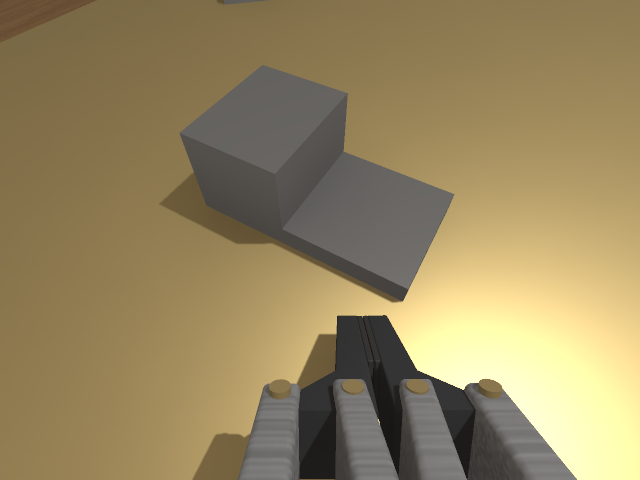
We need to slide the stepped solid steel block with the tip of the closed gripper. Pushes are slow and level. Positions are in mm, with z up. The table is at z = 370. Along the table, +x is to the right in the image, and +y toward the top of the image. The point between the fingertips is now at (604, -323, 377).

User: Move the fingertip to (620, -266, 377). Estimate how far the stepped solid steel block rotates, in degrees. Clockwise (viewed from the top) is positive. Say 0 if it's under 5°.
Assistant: -35

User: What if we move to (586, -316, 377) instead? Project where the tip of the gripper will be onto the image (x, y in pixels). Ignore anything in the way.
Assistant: (307, 318)

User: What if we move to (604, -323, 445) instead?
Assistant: (399, 194)
